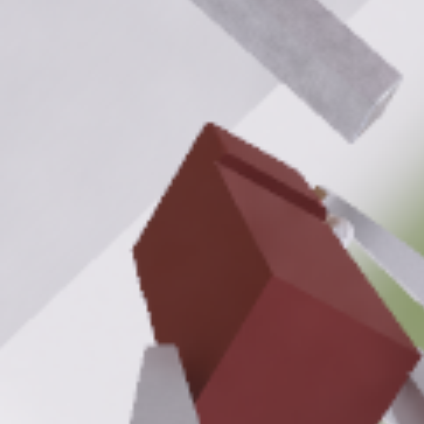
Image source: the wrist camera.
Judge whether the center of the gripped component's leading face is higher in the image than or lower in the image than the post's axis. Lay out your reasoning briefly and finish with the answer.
Leading end at (215, 213), post at (324, 250)
Gap along the axis ≈ 6.3 mm
Pushed straight on, it lands at (212, 211)
Its miss has a component of 38.8 px up in the image
Scale that way ≈ 6.74 px/mm
Offset = 38.8 / 6.74 = 5.8 mm
Answer: Higher
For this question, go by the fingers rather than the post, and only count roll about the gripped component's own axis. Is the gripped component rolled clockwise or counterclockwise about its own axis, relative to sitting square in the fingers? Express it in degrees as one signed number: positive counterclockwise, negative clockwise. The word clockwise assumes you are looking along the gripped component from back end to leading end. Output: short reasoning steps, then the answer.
Across its leading end, its midline runs from (177, 279) to (255, 146)
Square in the fingers, that would run from (213, 288) to (218, 136)
So it's rolled about 28° clockwise
Answer: -28
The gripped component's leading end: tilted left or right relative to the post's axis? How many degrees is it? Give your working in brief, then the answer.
Leading end at (215, 213)
50 mm back along its center line: (259, 308)
If it were straight, that would be at (254, 235)
The difference has a component of 6.5 px right
At about 8.56 px/mm, that's 6.5 / 8.56 = 0.8 mm
Its back end leans asin(0.8 / 50) = 1° that way, so its leading end points left
Answer: Left, 1 degree
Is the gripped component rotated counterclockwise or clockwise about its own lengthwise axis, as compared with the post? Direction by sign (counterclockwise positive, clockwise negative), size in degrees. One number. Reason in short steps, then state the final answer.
Across its leading end, its midline runs from (177, 279) to (255, 146)
Matched to the post, that would run from (163, 270) to (269, 155)
So it's rolled about 12° counterclockwise
Answer: +12
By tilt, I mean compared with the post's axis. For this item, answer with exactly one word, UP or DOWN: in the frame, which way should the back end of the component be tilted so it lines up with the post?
UP
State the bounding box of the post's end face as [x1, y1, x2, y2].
[302, 226, 346, 273]
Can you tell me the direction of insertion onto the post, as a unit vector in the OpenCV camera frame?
[-0.02, -0.11, 0.99]
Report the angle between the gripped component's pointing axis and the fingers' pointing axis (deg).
0 degrees
